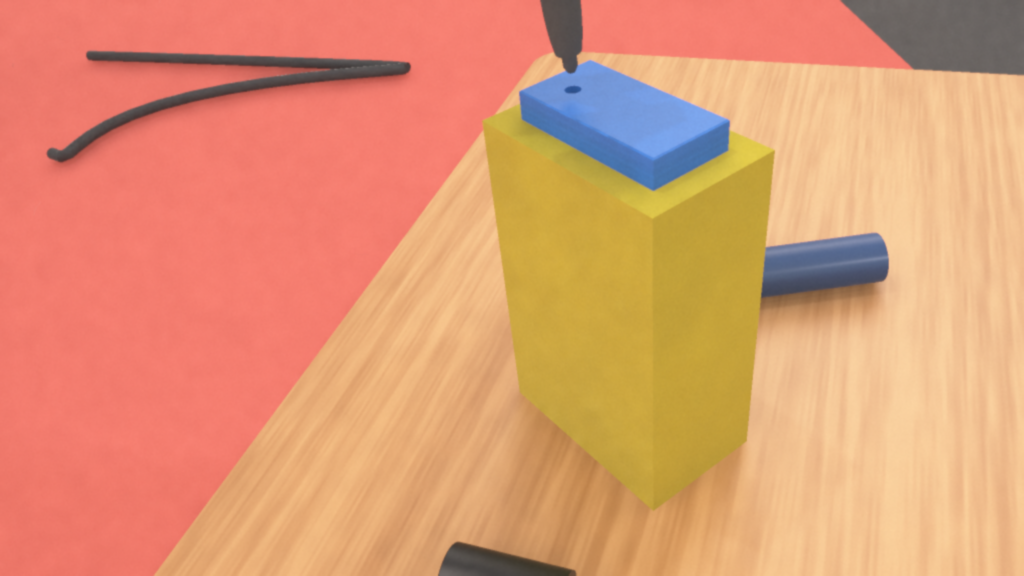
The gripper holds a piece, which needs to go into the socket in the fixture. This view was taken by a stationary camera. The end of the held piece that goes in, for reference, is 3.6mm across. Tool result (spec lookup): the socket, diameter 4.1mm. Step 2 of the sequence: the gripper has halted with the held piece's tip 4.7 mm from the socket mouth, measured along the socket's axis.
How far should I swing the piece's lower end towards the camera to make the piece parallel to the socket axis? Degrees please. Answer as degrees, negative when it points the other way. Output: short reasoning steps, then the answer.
If it were straight, the piece would be seen about 65° from end-on
It's seen about 60° from end-on
Its tail end leans 65 - 60 = 5° closer to the camera, so its lower end points farther from the camera
=> 5
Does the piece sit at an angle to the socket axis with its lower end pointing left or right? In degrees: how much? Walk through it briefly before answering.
Lower end at [571, 71]
10 mm back along its center line: [565, 32]
If it were straight, that would be at [568, 30]
The difference has a component of 3.4 px left
At about 4.41 px/mm, that's 3.4 / 4.41 = 0.8 mm
Its tail end leans asin(0.8 / 10) = 5° that way, so its lower end points right
=> right, 5°
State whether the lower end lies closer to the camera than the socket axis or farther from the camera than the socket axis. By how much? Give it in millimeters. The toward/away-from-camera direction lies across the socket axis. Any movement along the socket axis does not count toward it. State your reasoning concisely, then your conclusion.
Lower end at [571, 71], socket at [572, 89]
Gap along the axis ≈ 4.7 mm
Pushed straight in, it lands at [572, 89]
Its miss has a component of 0.0 px closer to the camera
Scale that way ≈ 1.92 px/mm
Offset = 0.0 / 1.92 = 0.0 mm
=> 0.0 mm
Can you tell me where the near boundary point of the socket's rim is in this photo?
[573, 93]
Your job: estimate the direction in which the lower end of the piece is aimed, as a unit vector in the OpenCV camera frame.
[0.18, 0.71, 0.68]
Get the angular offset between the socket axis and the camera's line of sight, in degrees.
64°
